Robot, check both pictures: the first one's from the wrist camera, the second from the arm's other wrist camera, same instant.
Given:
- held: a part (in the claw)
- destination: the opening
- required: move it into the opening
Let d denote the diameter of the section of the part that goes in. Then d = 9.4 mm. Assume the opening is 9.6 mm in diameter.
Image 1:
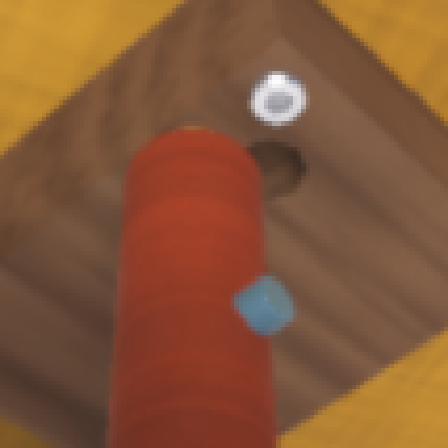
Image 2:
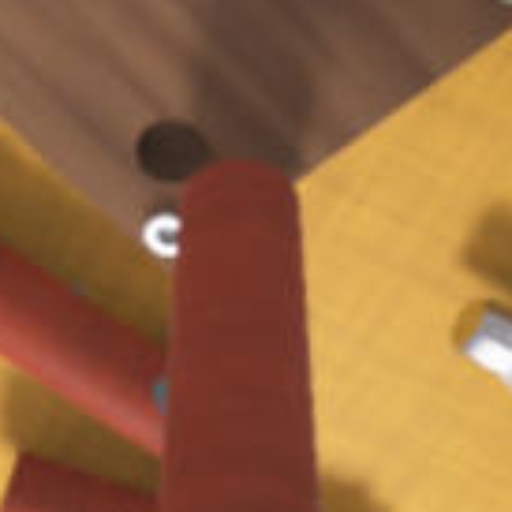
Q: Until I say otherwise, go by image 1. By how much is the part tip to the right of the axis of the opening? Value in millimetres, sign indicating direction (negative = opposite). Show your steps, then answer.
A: Tip at (192, 156), opening at (266, 173)
Gap along the axis ≈ 0.6 mm
Pushed straight in, it lands at (192, 153)
Its miss has a component of 69.3 px to the left
Scale that way ≈ 8.26 px/mm
Offset = 69.3 / 8.26 = 8.4 mm
Answer: -8.4

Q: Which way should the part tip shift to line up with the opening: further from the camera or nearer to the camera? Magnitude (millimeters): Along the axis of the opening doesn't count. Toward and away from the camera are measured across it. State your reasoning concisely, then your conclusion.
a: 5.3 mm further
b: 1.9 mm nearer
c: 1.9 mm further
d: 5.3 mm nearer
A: Image 1: tip at (192, 156), opening at (266, 173)
Image 2: tip at (239, 183), opening at (171, 152)
Let g be the gap along the axis, d the offset away from image 1's camera, and s the offset to the right in image 1
s ≈ -8.4 mm
In image 1 it looks -3.9 mm out along the axis: 0.65 g + 0.76 d + 0.03 s = -3.9
In image 2 it looks 1.6 mm out along the axis: 0.53 g - 0.78 d + 0.34 s = 1.6
Solving: g = 0.6 mm, d = -5.3 mm
Answer: a

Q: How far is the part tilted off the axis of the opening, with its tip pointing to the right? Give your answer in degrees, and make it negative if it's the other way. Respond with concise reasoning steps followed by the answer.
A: Tip at (192, 156)
30 mm back along its center line: (192, 329)
If it were straight, that would be at (219, 340)
The difference has a component of 23.8 px to the left
At about 9.8 px/mm, that's 23.8 / 9.8 = 2.4 mm
Its tail end leans asin(2.4 / 30) = 5° that way, so its tip points to the right
Answer: +5

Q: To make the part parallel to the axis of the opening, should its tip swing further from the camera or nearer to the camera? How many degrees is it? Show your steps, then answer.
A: If it were straight, the part would be seen about 39° from end-on
It's seen about 36° from end-on
Its tail end leans 39 - 36 = 3° nearer to the camera, so its tip points further from the camera
Answer: 3° nearer

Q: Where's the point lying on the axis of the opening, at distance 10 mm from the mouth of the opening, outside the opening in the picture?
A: (277, 228)

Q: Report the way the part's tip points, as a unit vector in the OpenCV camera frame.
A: [0.00, -0.57, 0.82]

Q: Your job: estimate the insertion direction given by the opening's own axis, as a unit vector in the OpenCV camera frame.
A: [-0.09, -0.61, 0.79]

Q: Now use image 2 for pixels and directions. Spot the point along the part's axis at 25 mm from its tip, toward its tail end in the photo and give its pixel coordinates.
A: (239, 308)

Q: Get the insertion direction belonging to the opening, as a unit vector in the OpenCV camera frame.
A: [0.09, -0.52, 0.85]

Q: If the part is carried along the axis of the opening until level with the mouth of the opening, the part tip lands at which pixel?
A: (239, 180)

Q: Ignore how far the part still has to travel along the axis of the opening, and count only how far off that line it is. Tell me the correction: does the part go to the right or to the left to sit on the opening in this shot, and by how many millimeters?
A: To the left, 9.7 millimeters

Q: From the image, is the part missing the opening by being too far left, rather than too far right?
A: No
